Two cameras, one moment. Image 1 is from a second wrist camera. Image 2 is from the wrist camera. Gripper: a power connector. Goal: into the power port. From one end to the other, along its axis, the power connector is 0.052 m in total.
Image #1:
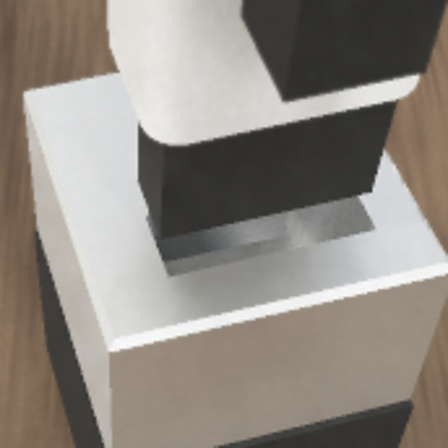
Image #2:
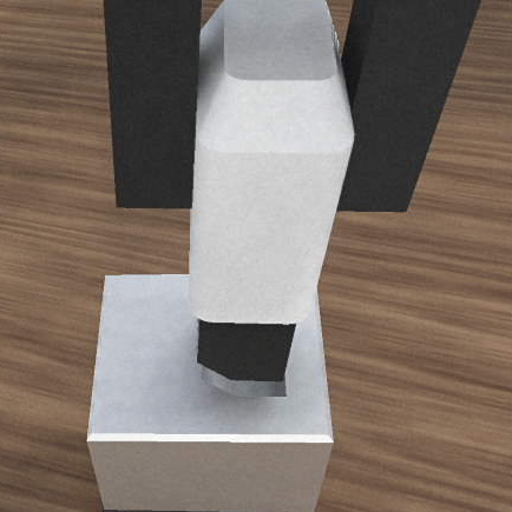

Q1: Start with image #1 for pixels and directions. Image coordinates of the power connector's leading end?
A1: (244, 168)
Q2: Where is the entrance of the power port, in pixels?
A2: (251, 205)
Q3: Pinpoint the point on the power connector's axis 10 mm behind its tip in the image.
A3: (253, 104)
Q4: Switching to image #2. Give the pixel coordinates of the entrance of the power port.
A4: (242, 342)
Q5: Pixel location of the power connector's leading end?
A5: (238, 326)
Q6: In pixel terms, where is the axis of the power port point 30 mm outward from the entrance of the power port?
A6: (251, 211)
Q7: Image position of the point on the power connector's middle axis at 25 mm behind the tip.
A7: (253, 214)
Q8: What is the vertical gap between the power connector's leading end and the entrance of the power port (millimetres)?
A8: 5
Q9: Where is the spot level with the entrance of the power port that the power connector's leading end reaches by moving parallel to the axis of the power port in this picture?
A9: (237, 346)
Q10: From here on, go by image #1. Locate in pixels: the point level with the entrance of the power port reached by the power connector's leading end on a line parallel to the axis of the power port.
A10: (241, 201)
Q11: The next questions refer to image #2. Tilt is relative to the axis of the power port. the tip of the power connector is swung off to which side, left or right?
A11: left
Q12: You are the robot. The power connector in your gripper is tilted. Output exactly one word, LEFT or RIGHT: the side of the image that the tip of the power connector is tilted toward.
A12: LEFT
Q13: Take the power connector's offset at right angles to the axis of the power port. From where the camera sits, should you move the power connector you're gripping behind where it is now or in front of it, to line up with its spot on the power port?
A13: Behind
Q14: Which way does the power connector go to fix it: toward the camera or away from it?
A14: Away from the camera, 1 mm.
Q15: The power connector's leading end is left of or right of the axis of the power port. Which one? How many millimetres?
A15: 1 mm left
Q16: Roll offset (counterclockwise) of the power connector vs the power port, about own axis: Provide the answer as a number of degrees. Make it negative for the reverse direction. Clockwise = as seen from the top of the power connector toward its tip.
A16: 0
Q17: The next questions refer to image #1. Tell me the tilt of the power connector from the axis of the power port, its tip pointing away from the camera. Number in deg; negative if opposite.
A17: 3
